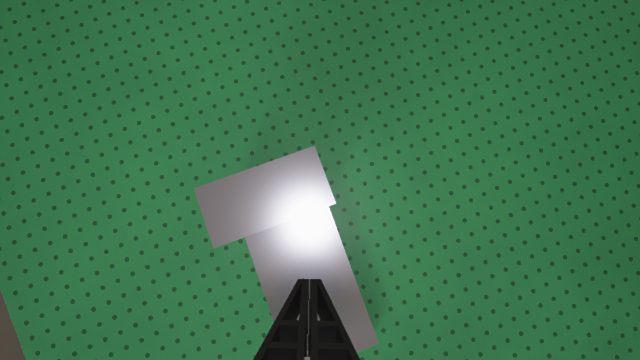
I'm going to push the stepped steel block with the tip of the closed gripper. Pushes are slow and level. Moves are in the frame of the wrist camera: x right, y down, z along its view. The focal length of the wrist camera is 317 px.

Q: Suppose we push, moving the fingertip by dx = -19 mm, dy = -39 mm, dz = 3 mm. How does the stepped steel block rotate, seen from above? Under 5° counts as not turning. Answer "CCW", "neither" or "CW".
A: neither

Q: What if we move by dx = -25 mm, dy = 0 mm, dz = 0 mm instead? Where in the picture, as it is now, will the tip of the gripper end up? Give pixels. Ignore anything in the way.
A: (249, 292)

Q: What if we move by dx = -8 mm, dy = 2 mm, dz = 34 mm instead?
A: (295, 272)

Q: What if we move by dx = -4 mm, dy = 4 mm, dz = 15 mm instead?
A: (301, 289)

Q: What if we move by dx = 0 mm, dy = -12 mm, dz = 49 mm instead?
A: (312, 240)
